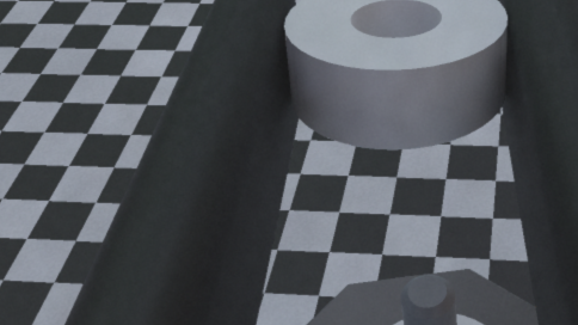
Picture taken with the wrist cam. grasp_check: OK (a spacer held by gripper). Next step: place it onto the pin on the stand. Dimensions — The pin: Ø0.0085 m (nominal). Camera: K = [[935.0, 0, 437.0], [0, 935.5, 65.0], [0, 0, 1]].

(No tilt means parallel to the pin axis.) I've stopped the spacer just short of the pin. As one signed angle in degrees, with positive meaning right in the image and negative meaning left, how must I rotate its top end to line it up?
-3°
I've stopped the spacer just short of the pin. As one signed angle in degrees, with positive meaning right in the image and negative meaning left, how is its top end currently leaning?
3°
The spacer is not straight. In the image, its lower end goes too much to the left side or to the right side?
left
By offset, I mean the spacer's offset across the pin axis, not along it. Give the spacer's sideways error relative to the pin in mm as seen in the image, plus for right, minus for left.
-1.1 mm
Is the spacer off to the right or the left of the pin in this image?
The left
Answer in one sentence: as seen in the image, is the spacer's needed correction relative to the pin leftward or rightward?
Its needed correction is rightward.
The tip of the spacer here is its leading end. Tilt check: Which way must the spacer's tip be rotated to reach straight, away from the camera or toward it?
The tip must be rotated 11° away from the camera.
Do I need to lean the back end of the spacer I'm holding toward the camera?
Yes.
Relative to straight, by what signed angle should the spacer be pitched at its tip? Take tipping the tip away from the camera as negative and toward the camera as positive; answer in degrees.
-11°
